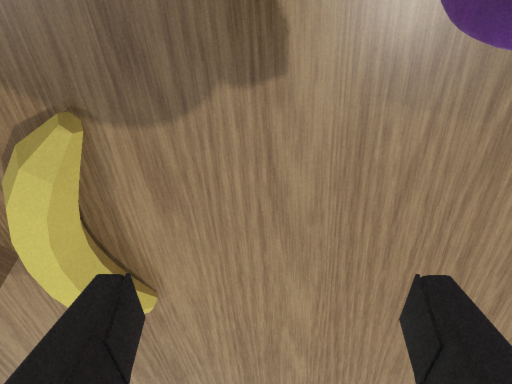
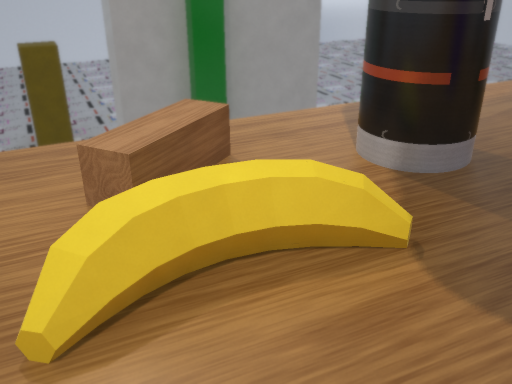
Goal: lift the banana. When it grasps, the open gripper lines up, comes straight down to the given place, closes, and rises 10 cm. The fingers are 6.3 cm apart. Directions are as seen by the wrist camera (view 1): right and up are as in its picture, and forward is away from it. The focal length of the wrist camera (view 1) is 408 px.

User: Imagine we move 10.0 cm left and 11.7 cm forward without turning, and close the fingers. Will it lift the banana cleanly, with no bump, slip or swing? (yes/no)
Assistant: yes

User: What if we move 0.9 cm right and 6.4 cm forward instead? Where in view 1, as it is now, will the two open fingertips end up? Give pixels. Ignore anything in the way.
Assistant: (207, 254) and (369, 255)
